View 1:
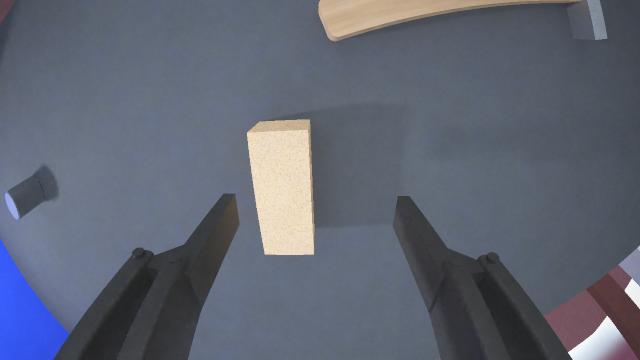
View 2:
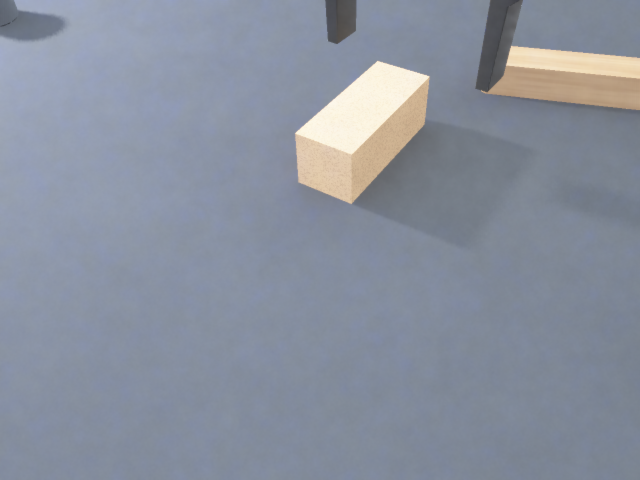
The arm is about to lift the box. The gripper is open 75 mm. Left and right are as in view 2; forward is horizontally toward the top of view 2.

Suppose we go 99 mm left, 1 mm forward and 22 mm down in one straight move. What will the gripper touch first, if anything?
Nothing
